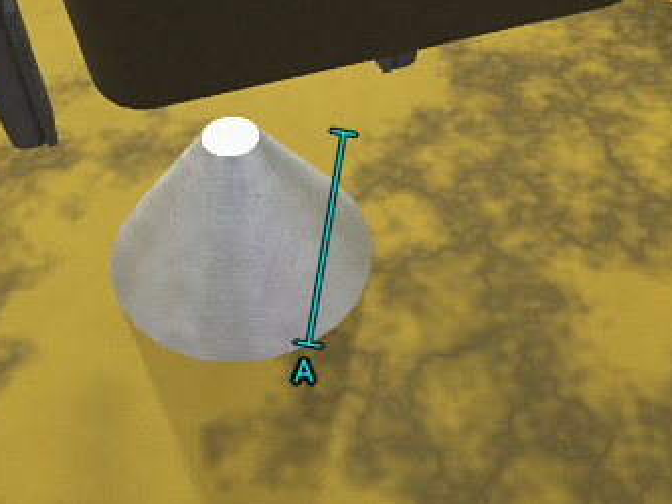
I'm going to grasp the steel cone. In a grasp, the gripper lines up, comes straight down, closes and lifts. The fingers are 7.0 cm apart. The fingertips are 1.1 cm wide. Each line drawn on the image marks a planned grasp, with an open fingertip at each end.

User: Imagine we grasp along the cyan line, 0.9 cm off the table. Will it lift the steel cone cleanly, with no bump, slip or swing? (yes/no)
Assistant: no
